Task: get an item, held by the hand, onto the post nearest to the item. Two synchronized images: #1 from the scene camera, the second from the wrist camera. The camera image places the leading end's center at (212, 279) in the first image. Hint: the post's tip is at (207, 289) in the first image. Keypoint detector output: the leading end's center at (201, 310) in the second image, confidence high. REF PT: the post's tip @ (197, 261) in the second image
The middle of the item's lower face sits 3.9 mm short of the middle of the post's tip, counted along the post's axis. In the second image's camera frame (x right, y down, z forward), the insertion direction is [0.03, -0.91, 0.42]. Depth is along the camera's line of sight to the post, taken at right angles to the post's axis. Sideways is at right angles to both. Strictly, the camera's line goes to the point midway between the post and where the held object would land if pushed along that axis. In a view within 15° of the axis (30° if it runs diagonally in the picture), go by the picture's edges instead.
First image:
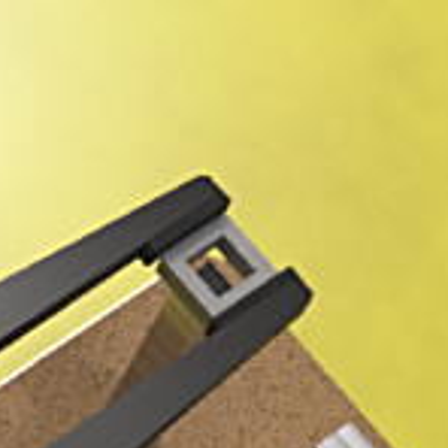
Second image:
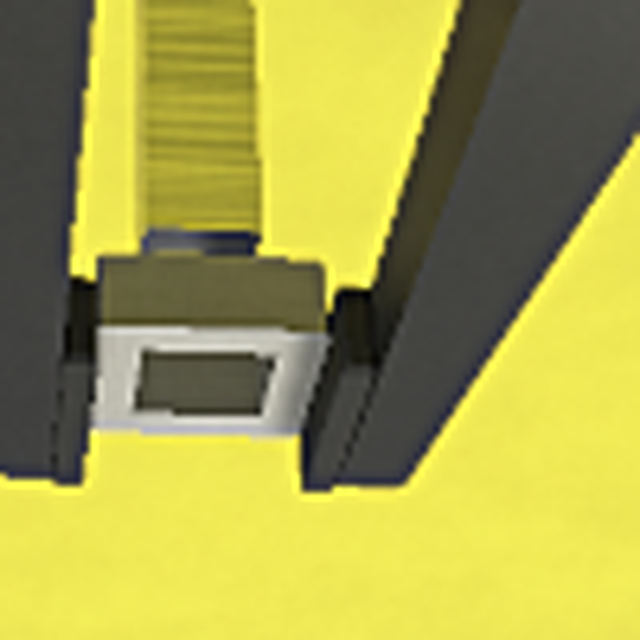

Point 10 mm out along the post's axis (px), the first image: (221, 266)
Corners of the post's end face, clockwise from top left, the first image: (175, 284), (210, 260), (239, 294), (205, 318)
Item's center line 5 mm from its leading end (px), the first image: (219, 267)
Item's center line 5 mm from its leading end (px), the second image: (202, 373)
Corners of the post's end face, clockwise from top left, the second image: (144, 227), (263, 232), (249, 293), (135, 288)
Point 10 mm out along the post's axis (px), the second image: (199, 387)
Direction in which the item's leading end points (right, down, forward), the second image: [0.02, -0.91, 0.42]
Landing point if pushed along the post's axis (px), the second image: (200, 262)
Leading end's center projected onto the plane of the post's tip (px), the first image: (207, 288)
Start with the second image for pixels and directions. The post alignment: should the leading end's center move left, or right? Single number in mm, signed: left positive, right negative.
+0.2
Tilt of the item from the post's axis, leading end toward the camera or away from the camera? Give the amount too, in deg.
0°
